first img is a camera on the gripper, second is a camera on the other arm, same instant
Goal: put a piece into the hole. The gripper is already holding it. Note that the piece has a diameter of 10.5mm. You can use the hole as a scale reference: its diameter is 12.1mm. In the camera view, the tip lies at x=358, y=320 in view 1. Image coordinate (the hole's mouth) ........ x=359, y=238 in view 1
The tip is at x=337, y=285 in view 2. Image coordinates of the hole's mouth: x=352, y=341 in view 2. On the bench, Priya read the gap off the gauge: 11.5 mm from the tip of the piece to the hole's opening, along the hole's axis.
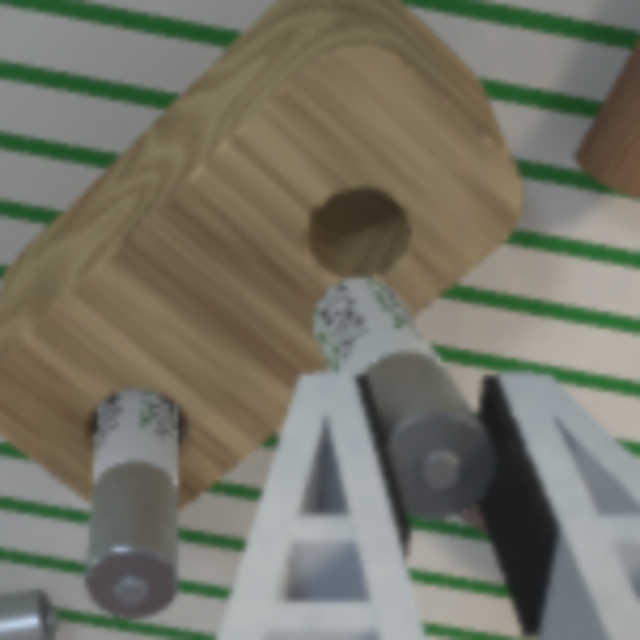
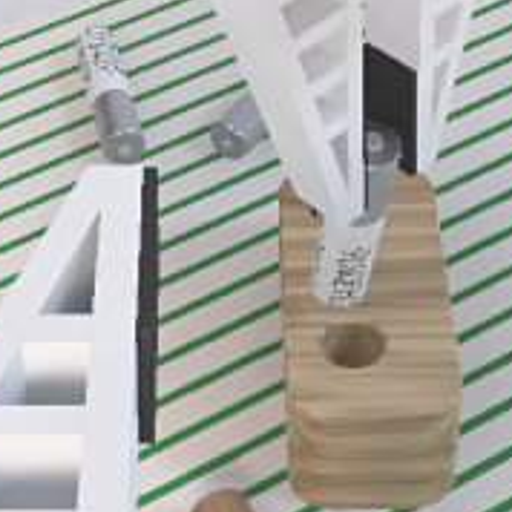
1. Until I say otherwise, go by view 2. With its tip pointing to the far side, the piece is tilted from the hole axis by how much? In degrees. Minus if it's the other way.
11
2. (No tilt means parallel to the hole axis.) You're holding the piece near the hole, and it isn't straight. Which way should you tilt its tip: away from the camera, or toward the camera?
toward
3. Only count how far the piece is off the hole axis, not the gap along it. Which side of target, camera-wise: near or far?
Far.
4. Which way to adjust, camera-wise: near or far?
Near.
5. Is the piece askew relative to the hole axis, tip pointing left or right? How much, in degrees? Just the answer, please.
7° left
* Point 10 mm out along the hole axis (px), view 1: x=367, y=278
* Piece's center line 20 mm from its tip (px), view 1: x=389, y=378
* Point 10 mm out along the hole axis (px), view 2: x=352, y=305
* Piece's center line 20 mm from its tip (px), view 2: x=352, y=225
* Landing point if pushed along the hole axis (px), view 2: x=337, y=327
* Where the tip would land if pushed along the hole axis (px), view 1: x=349, y=272
